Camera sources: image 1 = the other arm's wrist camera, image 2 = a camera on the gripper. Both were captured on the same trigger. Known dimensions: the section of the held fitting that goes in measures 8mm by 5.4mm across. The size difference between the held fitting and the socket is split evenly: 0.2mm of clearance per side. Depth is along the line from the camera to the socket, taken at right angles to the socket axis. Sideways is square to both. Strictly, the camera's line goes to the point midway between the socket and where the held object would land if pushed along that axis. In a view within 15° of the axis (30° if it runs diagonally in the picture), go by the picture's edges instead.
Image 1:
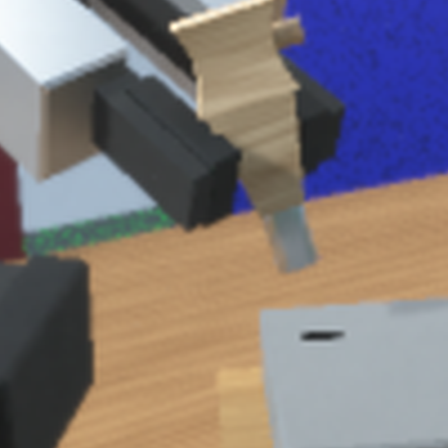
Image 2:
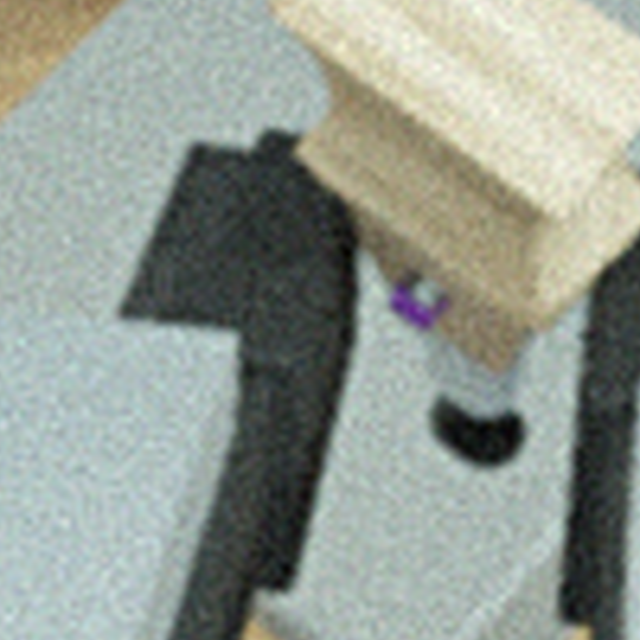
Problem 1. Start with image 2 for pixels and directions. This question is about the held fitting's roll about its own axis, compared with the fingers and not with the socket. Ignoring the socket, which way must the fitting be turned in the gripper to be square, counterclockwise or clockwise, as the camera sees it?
It must be turned counterclockwise in the gripper.
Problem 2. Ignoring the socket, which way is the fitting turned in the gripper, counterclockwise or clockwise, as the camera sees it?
It's turned clockwise in the gripper.
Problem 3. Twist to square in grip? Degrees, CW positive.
-32°
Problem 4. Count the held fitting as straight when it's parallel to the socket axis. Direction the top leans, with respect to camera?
Toward the camera.
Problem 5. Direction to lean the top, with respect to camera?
Away from the camera.
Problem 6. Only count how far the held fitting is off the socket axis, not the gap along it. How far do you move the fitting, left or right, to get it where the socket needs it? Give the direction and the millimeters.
1.4 mm left
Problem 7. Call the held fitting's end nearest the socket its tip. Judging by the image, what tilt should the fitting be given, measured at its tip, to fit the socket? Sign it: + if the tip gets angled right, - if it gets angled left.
8°
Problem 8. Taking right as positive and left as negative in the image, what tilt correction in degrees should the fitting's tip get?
8°
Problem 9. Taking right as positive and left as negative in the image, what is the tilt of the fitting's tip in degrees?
-8°
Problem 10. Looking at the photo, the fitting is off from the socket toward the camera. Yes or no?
Yes
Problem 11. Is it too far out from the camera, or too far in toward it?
Too far in toward the camera, 3.4 mm.
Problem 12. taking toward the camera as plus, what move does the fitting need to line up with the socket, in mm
-3.4 mm
